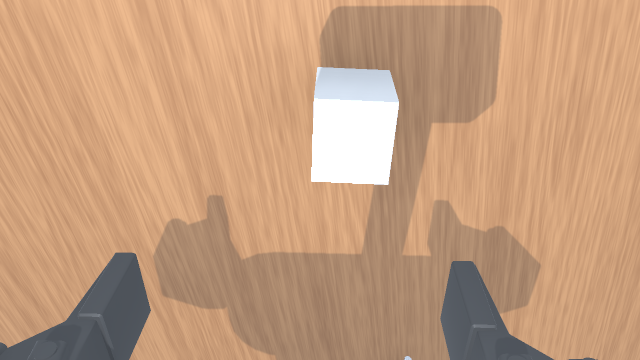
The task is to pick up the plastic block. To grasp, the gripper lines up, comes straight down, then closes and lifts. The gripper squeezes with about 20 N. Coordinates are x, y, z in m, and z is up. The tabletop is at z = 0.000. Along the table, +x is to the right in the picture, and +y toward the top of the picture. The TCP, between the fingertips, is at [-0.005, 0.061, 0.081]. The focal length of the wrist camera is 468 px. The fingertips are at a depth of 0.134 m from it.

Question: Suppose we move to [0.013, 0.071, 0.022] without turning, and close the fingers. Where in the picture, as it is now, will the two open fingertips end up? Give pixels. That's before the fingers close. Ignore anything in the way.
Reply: [240, 154] and [466, 158]

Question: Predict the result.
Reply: It's held firmly, and lifts cleanly.

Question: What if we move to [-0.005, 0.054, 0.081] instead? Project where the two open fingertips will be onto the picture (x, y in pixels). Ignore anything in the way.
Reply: [149, 299] and [441, 307]

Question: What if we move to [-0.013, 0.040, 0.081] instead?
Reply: [133, 330] and [410, 338]

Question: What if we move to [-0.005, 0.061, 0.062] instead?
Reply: [165, 240] and [433, 246]

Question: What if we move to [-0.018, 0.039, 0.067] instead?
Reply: [132, 299] and [387, 306]

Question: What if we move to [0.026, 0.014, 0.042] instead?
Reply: [274, 298] and [486, 304]
